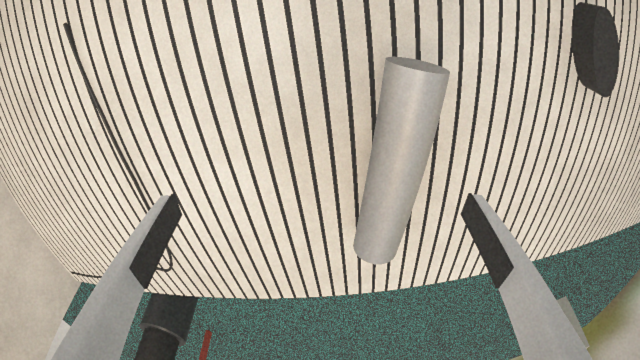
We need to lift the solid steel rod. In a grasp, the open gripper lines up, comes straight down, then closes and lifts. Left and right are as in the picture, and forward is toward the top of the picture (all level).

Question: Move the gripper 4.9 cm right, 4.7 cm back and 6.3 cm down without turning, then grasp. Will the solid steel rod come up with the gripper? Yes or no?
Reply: No

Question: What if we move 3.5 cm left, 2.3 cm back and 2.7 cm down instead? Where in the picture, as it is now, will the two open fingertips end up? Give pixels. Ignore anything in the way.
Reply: (153, 202) and (353, 204)

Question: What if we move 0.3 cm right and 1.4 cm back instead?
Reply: (197, 232) and (460, 230)

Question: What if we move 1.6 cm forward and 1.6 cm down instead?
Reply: (184, 141) and (458, 141)

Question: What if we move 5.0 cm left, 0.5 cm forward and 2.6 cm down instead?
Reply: (113, 157) and (321, 151)

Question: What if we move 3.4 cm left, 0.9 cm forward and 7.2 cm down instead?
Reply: (175, 109) and (351, 102)

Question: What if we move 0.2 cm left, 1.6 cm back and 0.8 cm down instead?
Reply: (193, 222) and (439, 222)

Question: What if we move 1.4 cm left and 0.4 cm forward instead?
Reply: (143, 194) and (430, 195)
